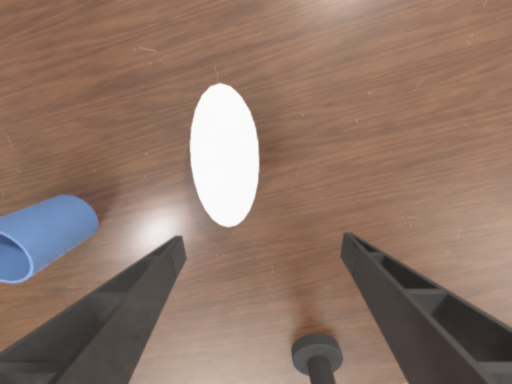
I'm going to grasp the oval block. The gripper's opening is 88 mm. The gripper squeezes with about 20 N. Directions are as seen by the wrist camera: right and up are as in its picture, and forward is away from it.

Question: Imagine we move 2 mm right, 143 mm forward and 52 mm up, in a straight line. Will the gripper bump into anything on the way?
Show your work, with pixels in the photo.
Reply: Path of the gripper's tip: (262, 246) to (260, 175)
Height above the table: 144 mm to -8 mm
After 107 mm, a finger hits the oval block at (219, 180).
Answer: Yes.

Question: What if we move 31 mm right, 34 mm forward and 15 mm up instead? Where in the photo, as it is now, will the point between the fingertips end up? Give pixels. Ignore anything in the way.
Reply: (302, 212)

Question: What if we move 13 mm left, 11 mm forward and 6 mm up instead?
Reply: (241, 230)

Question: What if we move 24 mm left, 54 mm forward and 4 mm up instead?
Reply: (231, 223)

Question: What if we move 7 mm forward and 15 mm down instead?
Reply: (262, 267)
